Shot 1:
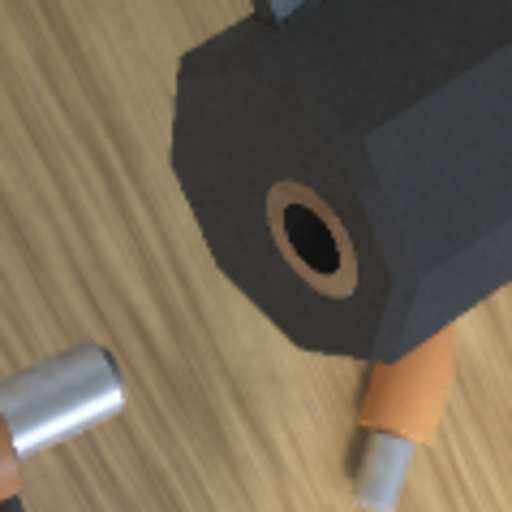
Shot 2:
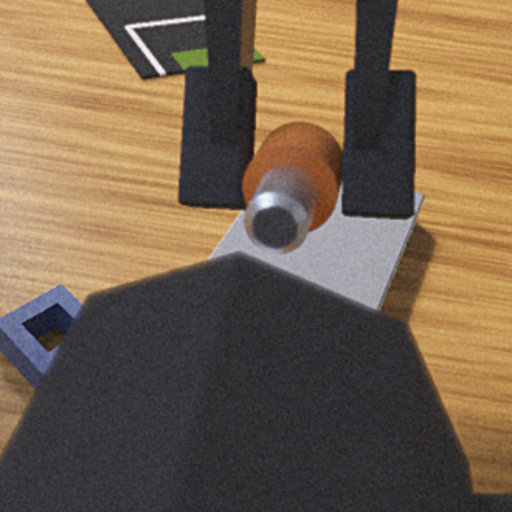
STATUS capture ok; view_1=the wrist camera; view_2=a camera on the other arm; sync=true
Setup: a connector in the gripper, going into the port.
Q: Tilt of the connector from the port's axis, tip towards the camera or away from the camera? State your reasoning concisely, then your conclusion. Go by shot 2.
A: Tip at (274, 227)
30 mm back along its center line: (302, 157)
If it were straight, that would be at (295, 130)
The difference has a component of 23.9 px away from the camera
At about 5.8 px/mm, that's 23.9 / 5.8 = 4.1 mm
Its rear end leans asin(4.1 / 30) = 8° that way, so its tip points towards the camera
So: Towards
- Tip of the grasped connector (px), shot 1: (112, 370)
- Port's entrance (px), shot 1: (311, 239)
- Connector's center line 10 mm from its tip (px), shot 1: (24, 413)
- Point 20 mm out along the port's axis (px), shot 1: (163, 337)
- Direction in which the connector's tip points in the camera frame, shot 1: [0.88, -0.42, 0.21]
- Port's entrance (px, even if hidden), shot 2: (243, 369)
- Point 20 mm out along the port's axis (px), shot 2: (267, 256)
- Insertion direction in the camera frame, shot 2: [-0.23, 0.36, -0.90]
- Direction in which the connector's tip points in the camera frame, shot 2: [-0.28, 0.22, -0.93]
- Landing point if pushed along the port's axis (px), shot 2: (244, 368)
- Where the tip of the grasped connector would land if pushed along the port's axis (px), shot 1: (311, 239)
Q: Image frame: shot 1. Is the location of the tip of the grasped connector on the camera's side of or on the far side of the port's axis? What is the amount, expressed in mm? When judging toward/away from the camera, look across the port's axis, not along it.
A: Camera's side, 0.1 mm
